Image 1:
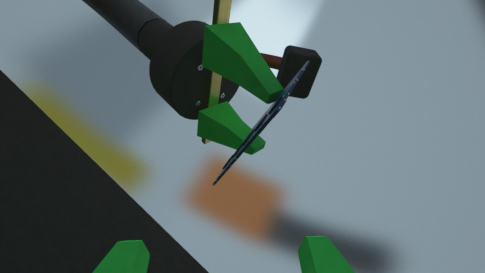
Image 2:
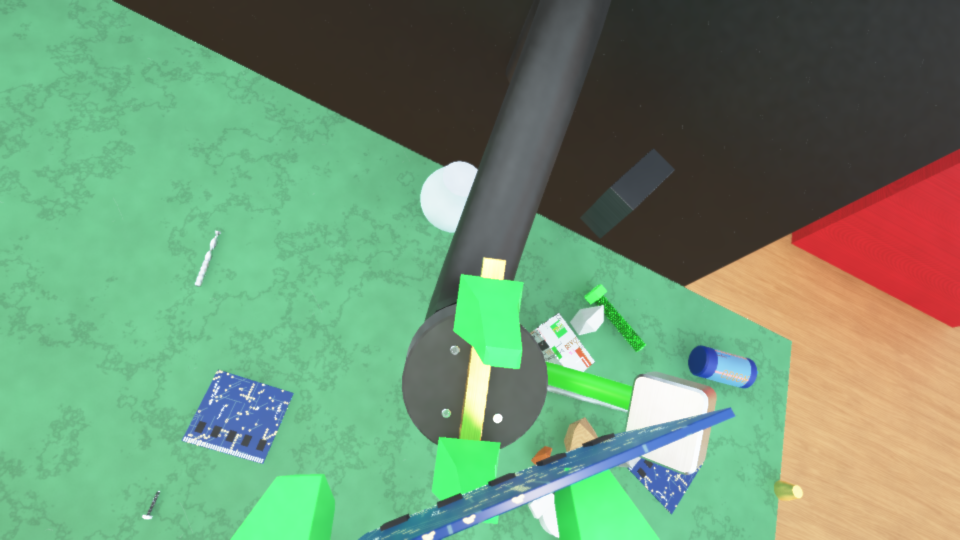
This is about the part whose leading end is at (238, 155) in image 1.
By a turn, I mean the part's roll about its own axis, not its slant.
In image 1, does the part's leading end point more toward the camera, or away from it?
Toward
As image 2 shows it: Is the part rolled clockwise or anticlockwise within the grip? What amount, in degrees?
Anticlockwise, 19°
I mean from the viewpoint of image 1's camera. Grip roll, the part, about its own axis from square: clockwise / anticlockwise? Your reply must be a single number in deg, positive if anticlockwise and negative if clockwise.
-19
